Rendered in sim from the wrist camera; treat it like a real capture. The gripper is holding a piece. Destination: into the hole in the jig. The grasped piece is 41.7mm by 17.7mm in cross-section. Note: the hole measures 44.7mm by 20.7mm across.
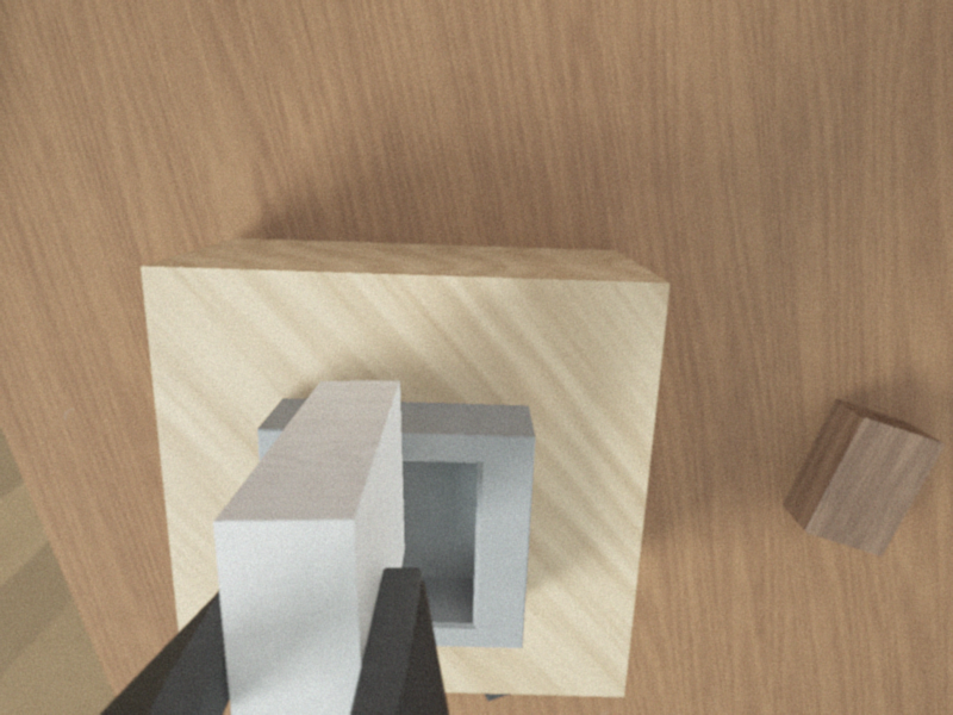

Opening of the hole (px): [433, 547]
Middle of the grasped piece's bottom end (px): [363, 467]
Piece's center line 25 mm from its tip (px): [346, 516]
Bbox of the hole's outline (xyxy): [391, 462, 479, 625]
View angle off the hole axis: 32°
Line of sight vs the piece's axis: 23°
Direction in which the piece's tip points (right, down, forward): [-0.03, -0.22, 0.97]
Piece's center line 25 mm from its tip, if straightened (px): [343, 522]
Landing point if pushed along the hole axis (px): [365, 462]

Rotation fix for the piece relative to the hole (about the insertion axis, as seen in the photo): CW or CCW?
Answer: CW

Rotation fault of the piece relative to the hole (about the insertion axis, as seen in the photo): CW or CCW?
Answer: CCW

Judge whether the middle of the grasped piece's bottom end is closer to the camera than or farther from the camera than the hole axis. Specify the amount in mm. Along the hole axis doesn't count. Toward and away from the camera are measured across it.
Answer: 18 mm closer

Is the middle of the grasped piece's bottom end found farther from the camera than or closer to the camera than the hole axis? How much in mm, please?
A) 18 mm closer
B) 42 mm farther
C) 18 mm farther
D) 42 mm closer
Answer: A

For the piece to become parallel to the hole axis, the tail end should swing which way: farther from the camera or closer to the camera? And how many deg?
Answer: 3° farther

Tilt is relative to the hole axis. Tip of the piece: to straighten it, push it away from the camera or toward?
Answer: Toward

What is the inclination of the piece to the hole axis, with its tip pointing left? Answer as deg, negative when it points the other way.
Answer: 1
